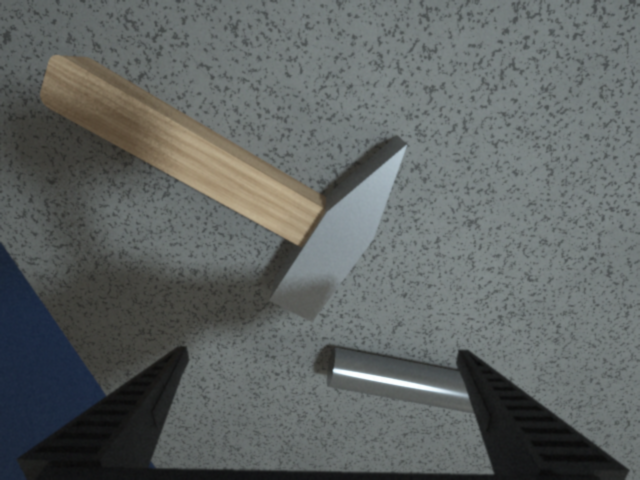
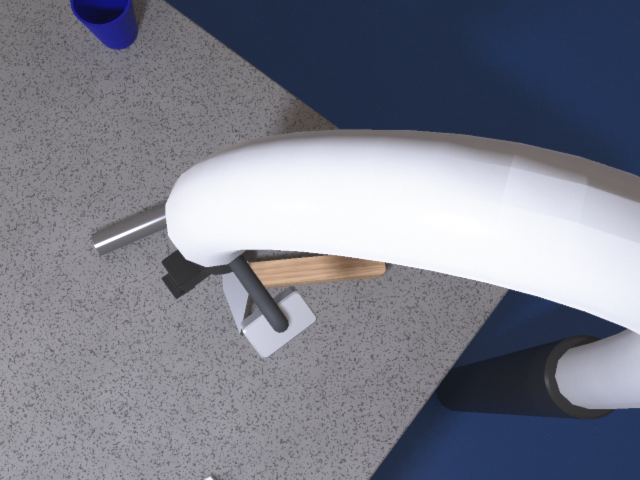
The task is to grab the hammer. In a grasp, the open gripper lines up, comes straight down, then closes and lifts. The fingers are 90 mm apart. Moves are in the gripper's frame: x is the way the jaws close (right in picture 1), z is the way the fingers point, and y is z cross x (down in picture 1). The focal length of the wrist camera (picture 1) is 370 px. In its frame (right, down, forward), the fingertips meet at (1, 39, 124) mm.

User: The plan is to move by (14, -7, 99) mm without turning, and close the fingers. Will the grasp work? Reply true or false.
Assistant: false
